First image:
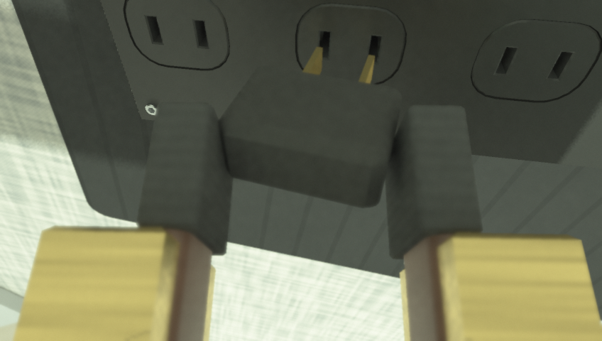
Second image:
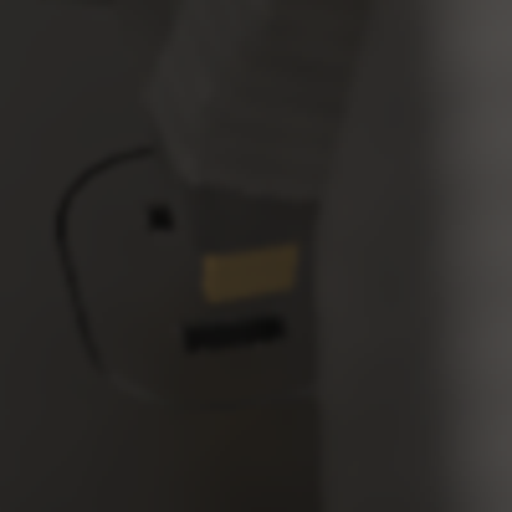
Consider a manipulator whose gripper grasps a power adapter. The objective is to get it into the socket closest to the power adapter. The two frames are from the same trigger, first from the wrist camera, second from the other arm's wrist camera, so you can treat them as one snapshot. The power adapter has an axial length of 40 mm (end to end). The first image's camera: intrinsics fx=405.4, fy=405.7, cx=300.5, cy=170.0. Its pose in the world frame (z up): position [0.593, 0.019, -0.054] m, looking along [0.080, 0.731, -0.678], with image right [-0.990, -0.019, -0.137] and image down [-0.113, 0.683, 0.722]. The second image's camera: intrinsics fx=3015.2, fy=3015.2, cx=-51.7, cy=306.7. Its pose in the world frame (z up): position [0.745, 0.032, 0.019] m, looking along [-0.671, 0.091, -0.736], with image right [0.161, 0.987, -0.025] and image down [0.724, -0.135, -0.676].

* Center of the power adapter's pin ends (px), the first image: (344, 62)
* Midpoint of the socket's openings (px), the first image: (349, 47)
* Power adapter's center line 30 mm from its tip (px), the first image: (310, 139)
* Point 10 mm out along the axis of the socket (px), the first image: (346, 69)
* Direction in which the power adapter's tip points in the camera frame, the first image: [0.30, -0.68, 0.67]
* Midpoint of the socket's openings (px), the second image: (214, 269)
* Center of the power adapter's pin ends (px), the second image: (227, 219)
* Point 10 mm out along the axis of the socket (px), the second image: (219, 175)
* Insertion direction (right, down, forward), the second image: [0.02, 0.68, 0.74]
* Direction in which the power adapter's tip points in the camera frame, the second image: [0.02, 0.55, 0.84]
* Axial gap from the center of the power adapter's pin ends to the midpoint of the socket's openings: 6.0 mm
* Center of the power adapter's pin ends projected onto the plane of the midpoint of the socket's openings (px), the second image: (223, 275)
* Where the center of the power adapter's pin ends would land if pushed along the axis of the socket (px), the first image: (346, 49)

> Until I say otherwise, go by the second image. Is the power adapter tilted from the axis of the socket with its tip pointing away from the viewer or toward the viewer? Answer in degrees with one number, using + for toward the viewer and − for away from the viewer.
-9

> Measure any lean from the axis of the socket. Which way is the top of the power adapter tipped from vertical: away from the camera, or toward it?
toward

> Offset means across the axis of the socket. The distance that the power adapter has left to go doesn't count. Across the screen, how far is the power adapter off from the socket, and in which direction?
0.7 mm to the right
